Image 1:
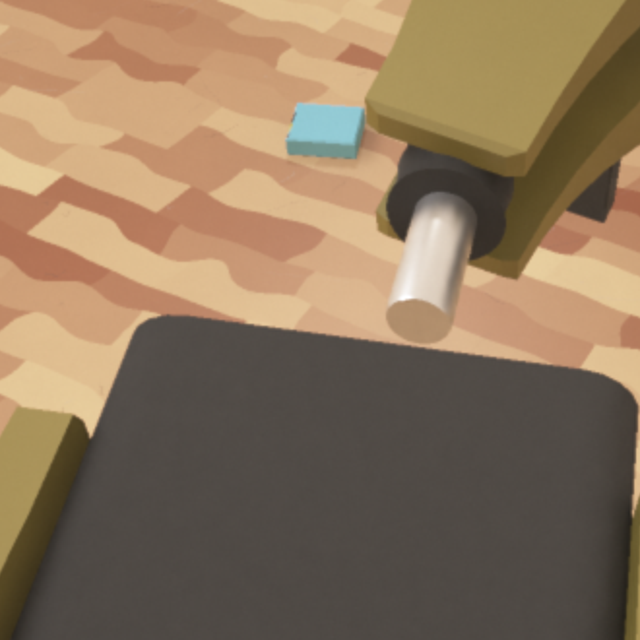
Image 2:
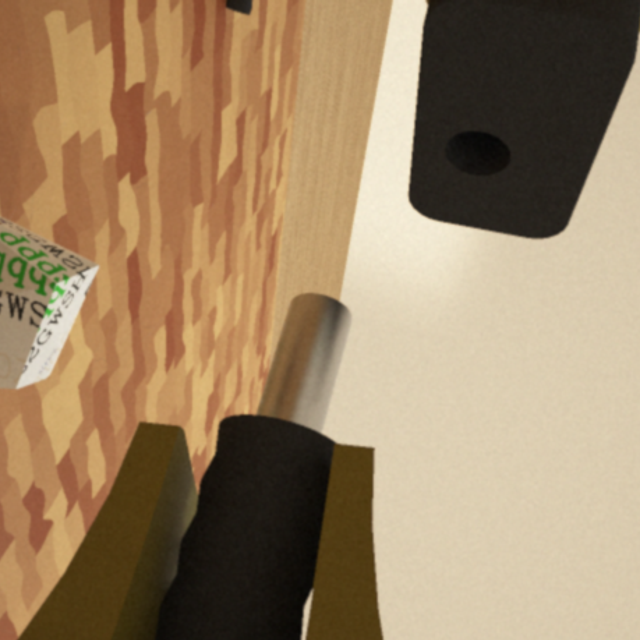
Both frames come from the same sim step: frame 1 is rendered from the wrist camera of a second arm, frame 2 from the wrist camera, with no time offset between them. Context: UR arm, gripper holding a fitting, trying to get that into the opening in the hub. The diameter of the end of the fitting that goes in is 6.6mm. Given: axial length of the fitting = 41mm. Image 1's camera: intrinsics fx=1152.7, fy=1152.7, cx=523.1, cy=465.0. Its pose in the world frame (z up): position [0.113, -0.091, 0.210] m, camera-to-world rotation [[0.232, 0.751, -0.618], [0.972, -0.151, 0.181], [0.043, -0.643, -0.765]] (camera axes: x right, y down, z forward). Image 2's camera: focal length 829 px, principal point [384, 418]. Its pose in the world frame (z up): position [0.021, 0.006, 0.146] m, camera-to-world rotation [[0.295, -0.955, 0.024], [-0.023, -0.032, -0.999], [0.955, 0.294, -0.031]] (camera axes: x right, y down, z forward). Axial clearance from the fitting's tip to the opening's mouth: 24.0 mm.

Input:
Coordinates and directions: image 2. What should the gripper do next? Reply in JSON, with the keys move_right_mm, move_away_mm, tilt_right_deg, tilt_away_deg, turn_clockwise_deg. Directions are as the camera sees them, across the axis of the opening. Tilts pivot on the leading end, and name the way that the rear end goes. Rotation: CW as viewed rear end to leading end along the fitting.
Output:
{"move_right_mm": 12.6, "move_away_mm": 0.7, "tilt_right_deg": 1, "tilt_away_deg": 2, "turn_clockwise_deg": 0}
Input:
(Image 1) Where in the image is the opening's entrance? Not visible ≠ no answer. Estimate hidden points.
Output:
[347, 445]
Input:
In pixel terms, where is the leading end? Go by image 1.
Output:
[418, 321]
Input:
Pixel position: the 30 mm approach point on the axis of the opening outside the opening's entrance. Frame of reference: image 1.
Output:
[411, 177]
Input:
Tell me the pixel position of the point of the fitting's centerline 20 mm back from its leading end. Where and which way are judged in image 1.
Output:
[454, 185]
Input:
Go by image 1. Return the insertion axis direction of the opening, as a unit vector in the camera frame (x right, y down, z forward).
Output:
[-0.11, 0.81, -0.57]
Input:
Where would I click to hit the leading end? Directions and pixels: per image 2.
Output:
[321, 310]
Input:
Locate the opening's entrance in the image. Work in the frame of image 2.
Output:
[477, 154]
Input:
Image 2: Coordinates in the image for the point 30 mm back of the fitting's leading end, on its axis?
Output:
[238, 598]
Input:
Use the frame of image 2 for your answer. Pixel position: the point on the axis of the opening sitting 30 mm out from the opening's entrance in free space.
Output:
[430, 392]
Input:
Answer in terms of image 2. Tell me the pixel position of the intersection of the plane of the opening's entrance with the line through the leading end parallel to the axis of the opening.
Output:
[369, 124]
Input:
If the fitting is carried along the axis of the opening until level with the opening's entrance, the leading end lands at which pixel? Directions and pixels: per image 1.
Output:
[372, 533]
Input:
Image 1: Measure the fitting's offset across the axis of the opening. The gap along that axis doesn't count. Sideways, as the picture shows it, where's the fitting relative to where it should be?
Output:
Too far right
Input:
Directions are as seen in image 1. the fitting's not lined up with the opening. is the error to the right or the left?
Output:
to the right
